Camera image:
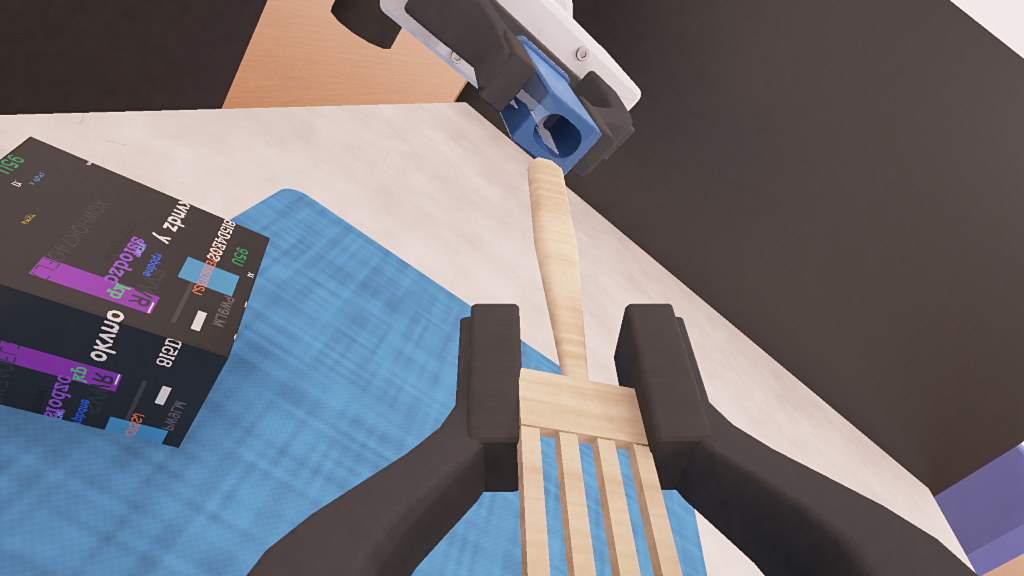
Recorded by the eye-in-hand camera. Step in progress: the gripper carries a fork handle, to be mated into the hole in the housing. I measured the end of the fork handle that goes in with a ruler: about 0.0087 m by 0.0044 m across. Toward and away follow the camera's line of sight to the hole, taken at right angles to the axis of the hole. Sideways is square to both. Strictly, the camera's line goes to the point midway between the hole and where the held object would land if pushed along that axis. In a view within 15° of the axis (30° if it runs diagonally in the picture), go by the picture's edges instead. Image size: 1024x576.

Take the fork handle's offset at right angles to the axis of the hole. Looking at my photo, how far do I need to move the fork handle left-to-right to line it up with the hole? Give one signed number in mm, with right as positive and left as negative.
+6.2 mm
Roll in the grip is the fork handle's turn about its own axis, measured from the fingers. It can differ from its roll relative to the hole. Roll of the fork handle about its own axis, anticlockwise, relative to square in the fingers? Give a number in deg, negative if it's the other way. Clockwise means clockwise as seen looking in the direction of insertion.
-15.2
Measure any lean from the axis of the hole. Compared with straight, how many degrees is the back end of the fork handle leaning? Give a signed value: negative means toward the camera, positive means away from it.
-7.5°
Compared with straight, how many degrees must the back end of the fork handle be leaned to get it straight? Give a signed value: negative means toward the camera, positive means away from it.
+7.5°
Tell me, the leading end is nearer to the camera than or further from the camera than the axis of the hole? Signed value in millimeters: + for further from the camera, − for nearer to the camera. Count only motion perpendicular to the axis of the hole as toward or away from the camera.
-3.7
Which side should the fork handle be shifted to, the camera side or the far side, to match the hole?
The far side, 3.7 mm.
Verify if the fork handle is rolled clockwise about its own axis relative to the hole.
No
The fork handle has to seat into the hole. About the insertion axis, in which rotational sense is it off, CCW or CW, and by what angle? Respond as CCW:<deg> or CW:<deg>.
CCW:25.2
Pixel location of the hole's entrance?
(557, 136)
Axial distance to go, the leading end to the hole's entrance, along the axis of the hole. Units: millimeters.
13.9 mm
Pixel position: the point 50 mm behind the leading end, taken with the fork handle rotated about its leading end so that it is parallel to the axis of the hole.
(611, 300)
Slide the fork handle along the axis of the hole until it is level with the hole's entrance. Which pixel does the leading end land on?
(531, 137)
